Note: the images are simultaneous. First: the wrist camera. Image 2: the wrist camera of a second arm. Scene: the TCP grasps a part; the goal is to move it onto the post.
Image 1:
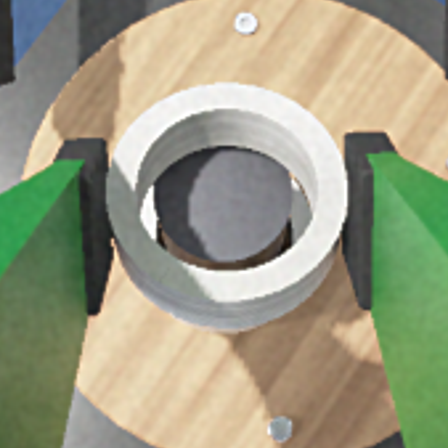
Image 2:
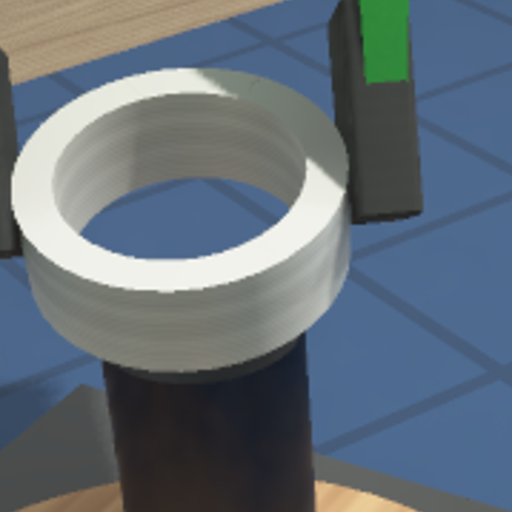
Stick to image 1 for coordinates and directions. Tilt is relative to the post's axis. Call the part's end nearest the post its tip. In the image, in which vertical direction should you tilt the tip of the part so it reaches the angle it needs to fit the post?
Up
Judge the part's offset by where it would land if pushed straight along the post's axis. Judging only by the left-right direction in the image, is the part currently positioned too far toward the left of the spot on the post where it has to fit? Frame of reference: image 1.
No
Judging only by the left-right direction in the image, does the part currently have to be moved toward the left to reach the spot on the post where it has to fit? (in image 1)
Yes
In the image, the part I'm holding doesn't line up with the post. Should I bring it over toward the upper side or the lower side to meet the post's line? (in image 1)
upper
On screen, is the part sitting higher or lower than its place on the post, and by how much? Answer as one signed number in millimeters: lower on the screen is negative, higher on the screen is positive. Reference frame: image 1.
-5.6 mm
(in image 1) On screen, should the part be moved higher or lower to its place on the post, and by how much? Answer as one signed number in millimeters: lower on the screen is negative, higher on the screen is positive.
+5.6 mm
